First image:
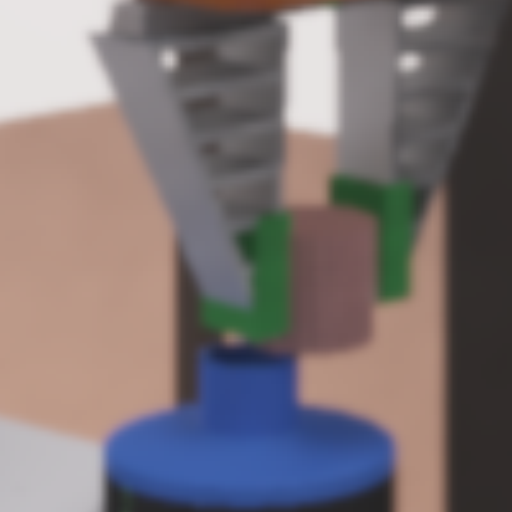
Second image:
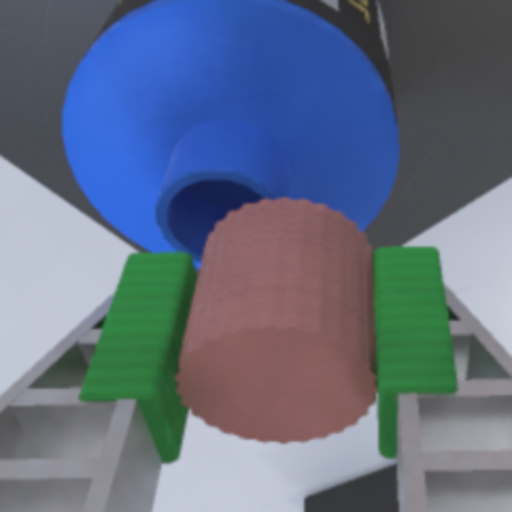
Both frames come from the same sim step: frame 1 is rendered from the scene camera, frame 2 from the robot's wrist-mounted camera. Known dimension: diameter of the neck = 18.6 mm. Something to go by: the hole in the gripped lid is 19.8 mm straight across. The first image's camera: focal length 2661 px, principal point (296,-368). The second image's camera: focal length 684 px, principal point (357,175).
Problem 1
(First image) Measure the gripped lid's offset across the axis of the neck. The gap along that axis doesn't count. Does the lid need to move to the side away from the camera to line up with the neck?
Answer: No
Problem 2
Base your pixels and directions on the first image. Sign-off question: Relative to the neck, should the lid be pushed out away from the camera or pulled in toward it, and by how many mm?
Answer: In toward the camera, 2.7 mm
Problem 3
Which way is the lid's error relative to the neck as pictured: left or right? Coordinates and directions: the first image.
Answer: Right
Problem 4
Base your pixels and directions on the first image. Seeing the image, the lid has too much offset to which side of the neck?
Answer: The right
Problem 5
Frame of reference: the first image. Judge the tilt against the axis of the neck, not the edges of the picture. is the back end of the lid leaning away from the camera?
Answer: no
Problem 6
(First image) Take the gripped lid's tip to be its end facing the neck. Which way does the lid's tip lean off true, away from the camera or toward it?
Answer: Away
